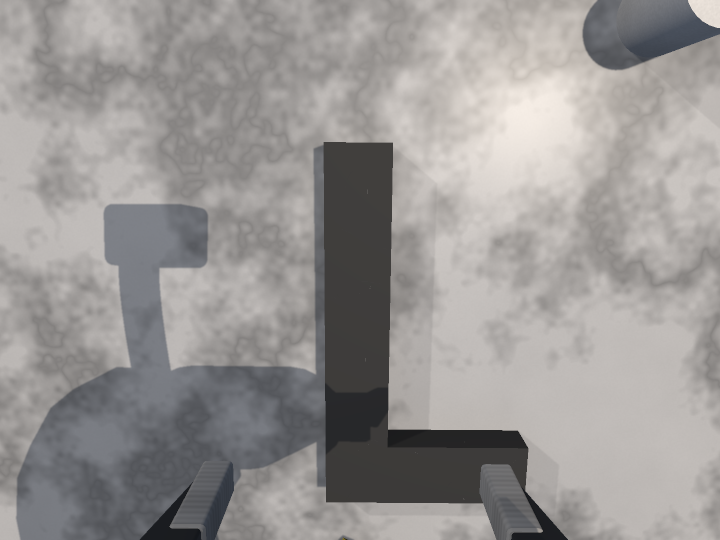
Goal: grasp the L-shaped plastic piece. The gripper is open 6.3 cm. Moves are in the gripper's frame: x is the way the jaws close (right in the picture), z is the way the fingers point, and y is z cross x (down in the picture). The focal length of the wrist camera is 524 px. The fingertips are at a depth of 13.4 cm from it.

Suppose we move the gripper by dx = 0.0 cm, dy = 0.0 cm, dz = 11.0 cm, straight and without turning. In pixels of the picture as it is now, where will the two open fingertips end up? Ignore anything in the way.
(290, 338) and (426, 339)

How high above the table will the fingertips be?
-2.0 cm

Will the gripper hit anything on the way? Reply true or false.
true
